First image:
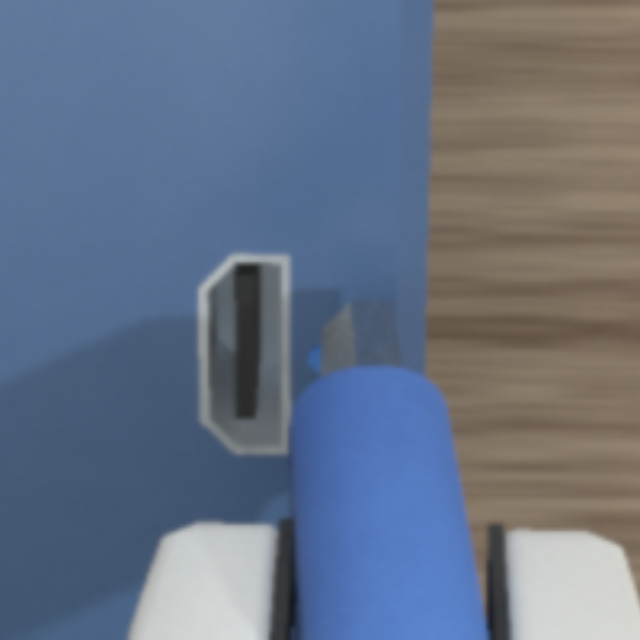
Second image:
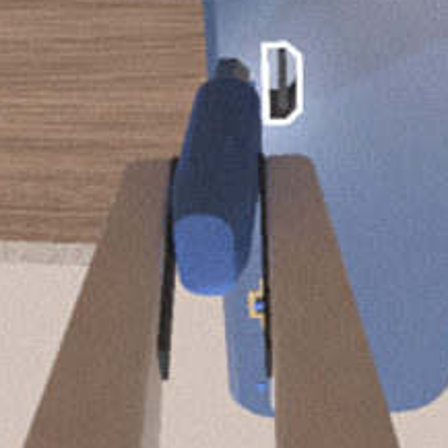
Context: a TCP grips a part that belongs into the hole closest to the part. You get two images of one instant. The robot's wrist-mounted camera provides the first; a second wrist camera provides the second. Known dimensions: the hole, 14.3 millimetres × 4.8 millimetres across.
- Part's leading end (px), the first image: [355, 389]
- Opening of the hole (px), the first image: [244, 355]
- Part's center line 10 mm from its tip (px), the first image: [368, 497]
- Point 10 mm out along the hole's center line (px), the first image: [237, 454]
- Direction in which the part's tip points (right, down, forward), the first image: [-0.08, -0.39, 0.92]
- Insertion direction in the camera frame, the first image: [0.00, -0.36, 0.93]
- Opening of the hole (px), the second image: [282, 84]
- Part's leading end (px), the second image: [236, 95]
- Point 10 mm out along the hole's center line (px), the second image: [284, 121]
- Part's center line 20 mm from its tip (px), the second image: [221, 174]
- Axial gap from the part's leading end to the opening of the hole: 3 mm
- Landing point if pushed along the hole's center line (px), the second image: [236, 84]
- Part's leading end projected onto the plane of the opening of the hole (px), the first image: [355, 360]
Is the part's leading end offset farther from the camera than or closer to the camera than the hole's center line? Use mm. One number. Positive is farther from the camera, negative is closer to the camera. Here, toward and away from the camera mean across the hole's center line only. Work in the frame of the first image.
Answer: 0
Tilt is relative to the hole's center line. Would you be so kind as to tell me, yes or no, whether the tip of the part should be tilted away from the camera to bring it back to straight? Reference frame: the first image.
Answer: Yes
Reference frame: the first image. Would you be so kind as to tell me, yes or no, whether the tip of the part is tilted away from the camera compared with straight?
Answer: No
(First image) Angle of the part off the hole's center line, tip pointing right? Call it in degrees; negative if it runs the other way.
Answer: -5
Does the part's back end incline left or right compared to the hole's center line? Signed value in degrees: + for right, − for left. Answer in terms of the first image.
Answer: 5
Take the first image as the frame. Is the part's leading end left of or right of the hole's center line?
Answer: Right
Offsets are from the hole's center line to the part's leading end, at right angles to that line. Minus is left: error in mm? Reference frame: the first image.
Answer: 7 mm
